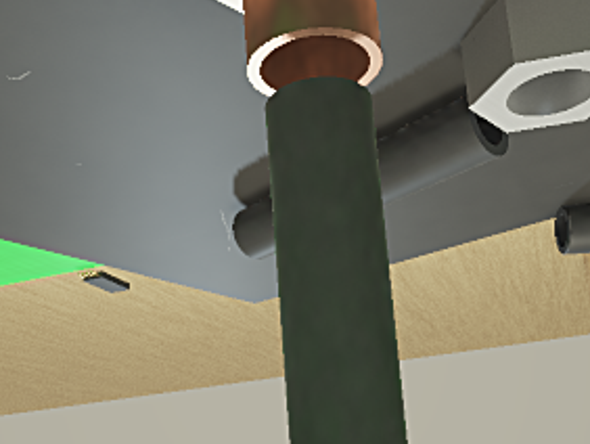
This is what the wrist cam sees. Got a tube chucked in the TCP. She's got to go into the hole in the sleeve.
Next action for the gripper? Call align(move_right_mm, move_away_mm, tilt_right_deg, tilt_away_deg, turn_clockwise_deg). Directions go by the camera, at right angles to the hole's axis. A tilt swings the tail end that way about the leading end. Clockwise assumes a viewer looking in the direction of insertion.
align(0.0, 0.0, 0, 0, 0)
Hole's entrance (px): [314, 68]
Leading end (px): [318, 105]
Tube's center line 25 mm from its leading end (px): [328, 221]
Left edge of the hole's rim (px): [259, 74]
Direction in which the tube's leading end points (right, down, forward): [-0.07, -0.97, 0.21]
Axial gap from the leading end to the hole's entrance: 8 mm
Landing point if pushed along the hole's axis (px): [314, 68]
